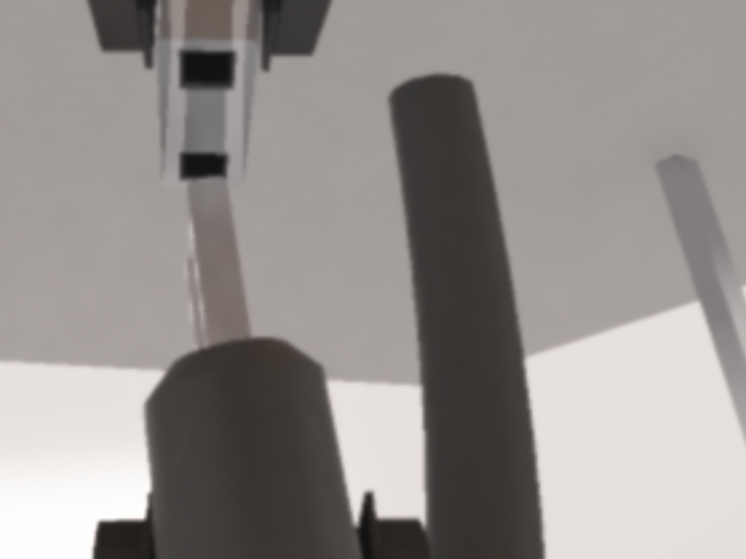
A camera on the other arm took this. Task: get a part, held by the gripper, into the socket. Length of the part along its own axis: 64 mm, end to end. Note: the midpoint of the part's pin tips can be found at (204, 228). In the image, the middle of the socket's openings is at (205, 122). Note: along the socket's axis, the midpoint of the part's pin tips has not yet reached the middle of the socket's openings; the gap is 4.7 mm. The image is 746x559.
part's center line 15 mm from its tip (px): (224, 374)
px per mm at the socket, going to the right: 10.0
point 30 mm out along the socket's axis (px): (193, 465)
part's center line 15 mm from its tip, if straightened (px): (199, 377)
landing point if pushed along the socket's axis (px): (205, 187)
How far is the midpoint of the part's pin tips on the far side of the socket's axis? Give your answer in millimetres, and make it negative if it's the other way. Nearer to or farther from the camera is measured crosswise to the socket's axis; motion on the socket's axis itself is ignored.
16.7
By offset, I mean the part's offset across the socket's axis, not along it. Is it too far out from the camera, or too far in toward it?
Too far out from the camera, 16.7 mm.
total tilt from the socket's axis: 9.8 deg
